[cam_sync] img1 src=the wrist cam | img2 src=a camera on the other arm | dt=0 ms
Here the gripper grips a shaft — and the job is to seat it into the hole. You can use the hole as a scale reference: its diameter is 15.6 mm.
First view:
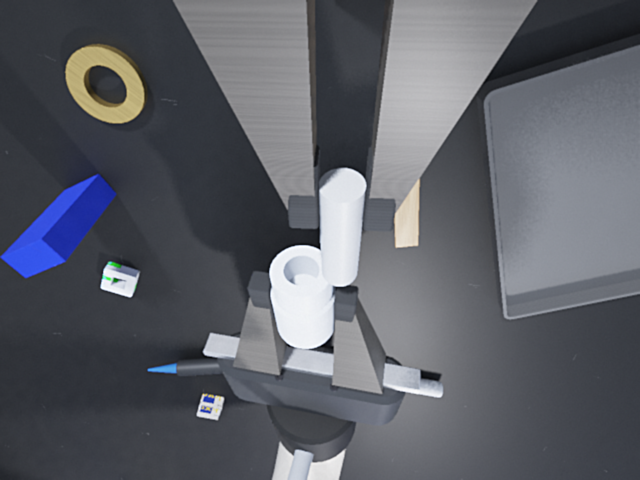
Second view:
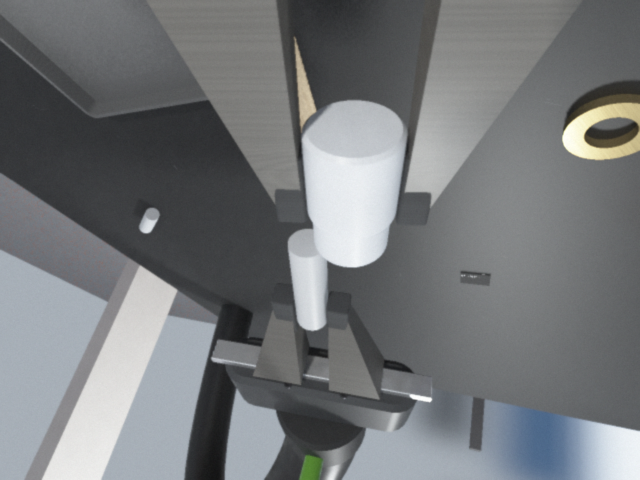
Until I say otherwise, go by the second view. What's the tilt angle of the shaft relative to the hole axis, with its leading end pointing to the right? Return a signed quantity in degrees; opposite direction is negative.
1
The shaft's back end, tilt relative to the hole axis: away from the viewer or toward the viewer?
toward
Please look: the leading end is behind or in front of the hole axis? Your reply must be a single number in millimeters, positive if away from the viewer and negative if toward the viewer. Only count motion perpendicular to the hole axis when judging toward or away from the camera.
1.5
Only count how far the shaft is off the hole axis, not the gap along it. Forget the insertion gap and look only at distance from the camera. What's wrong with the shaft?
Too far from the camera.
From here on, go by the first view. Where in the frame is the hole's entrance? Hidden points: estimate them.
[301, 270]
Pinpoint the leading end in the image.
[339, 270]
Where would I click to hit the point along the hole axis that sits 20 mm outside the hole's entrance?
[298, 241]
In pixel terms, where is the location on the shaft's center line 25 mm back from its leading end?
[340, 235]
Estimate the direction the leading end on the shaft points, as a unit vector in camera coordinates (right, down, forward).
[0.02, 0.58, 0.82]
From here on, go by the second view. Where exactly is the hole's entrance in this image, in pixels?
[350, 238]
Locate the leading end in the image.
[307, 242]
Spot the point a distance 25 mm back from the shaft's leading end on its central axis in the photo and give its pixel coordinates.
[310, 282]
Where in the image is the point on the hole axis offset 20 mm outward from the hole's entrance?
[349, 270]
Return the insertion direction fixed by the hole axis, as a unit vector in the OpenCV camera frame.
[-0.04, -0.64, -0.77]
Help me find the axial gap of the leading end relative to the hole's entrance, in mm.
3.7
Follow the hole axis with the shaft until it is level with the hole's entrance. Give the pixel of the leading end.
[306, 236]
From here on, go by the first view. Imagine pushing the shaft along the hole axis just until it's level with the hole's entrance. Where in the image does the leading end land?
[339, 275]
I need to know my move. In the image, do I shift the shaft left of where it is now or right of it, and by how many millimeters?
Left of it, 16.0 mm
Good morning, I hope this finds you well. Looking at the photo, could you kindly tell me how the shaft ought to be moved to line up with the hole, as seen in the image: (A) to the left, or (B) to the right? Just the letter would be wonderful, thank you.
A
